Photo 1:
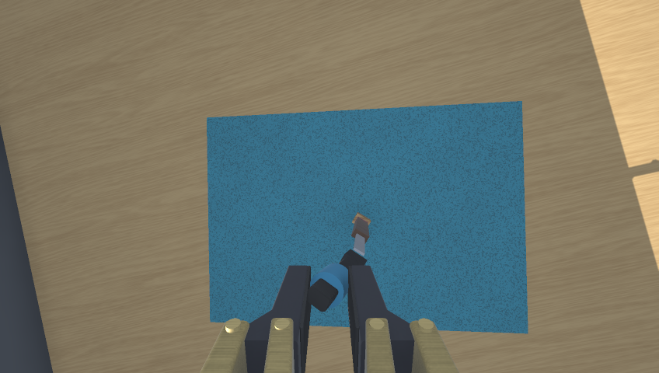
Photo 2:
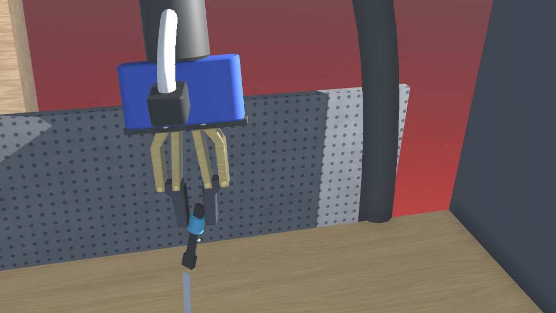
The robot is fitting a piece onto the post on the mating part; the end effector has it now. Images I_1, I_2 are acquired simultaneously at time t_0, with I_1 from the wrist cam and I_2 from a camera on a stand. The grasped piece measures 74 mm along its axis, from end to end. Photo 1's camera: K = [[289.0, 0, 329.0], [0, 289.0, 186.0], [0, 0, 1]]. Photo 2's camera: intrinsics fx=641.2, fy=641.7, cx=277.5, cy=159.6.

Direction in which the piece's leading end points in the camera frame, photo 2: [-0.22, 0.84, 0.49]
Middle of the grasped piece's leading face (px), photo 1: [356, 258]
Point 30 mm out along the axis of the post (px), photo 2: [185, 249]
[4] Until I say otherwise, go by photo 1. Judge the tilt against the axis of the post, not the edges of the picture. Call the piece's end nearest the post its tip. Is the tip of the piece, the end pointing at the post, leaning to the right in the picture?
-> Yes
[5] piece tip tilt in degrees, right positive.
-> 10
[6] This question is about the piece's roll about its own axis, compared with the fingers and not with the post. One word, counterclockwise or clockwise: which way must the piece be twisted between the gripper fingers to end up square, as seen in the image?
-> counterclockwise
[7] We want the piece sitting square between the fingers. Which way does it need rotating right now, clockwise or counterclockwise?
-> It needs rotating counterclockwise, by 31°.
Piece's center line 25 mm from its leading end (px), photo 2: [192, 246]
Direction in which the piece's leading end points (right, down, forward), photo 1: [0.29, 0.03, 0.96]
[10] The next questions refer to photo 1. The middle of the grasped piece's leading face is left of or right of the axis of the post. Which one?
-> Left
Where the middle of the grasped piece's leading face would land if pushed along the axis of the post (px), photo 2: [188, 271]
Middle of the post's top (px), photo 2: [186, 273]
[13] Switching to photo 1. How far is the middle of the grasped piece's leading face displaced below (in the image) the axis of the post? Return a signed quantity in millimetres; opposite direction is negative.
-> 2.8
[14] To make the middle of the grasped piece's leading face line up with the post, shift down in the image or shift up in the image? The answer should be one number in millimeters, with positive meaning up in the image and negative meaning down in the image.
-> 2.8
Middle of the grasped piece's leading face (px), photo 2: [188, 265]
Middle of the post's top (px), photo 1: [358, 251]
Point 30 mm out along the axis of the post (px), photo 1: [358, 263]
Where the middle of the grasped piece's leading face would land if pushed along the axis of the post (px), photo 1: [356, 255]
